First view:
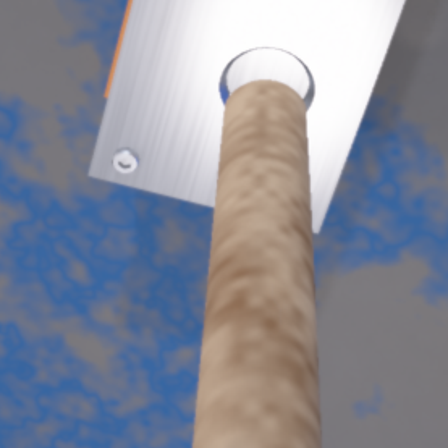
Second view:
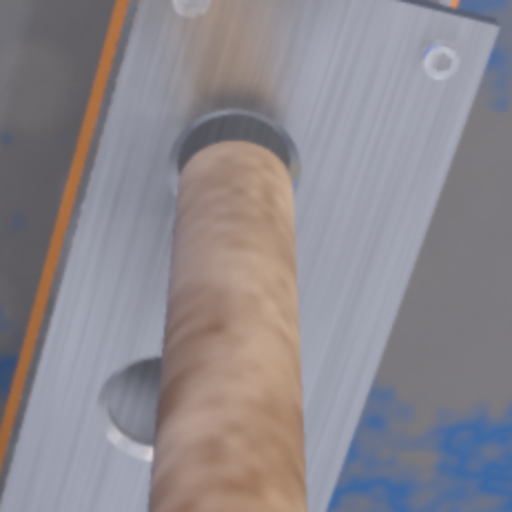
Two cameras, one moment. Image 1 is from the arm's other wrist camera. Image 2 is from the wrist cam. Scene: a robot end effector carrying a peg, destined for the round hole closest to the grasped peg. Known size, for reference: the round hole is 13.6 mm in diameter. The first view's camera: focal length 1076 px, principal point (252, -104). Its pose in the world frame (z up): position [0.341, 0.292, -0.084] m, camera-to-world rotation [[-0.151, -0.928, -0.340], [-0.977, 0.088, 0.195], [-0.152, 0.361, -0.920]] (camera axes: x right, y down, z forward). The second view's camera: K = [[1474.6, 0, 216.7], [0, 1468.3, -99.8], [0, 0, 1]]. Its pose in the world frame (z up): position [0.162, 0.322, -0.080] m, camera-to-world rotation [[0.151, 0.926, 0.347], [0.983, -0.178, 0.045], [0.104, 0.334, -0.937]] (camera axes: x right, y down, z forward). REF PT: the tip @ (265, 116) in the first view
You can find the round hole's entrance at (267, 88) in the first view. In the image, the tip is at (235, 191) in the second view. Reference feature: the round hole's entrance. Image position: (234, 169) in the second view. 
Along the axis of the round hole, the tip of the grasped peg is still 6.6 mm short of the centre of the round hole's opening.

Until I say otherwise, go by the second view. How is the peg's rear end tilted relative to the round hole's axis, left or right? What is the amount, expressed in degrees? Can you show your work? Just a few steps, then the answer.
Tip at (235, 191)
30 mm back along its center line: (231, 359)
If it were straight, that would be at (240, 347)
The difference has a component of 9.3 px left
At about 10.48 px/mm, that's 9.3 / 10.48 = 0.9 mm
Its rear end leans asin(0.9 / 30) = 2° that way, so its tip points right
Answer: 2° left

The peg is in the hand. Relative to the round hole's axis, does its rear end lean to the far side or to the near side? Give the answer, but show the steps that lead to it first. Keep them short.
Tip at (235, 191)
30 mm back along its center line: (231, 359)
If it were straight, that would be at (240, 347)
The difference has a component of 11.3 px to the far side
At about 8.93 px/mm, that's 11.3 / 8.93 = 1.3 mm
Its rear end leans asin(1.3 / 30) = 2° that way, so its tip points to the near side
Answer: far side
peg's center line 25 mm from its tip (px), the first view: (262, 215)
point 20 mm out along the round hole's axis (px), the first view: (261, 164)
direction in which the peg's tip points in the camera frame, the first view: [0.02, -0.35, 0.94]
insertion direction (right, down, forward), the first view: [0.05, -0.39, 0.92]
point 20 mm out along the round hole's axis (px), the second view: (236, 260)
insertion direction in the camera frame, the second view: [0.00, -0.31, 0.95]
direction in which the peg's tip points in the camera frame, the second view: [0.02, -0.35, 0.94]
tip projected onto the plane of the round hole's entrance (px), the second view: (234, 164)
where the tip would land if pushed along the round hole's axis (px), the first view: (266, 92)
